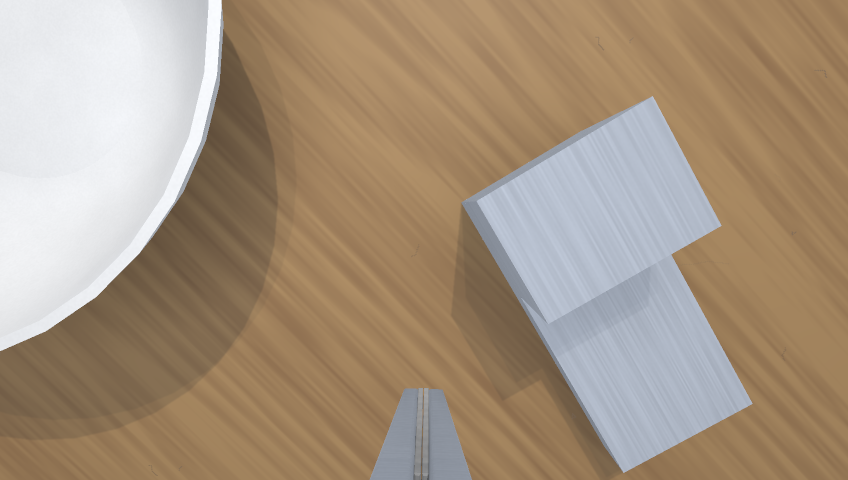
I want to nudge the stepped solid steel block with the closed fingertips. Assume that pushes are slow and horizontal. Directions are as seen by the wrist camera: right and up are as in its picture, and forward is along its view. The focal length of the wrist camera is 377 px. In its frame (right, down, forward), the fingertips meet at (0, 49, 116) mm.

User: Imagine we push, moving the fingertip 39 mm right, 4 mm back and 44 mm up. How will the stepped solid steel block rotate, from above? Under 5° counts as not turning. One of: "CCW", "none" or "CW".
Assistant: CW

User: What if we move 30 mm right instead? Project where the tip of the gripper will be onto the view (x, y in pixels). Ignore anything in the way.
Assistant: (521, 399)

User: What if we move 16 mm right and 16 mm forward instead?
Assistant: (470, 379)
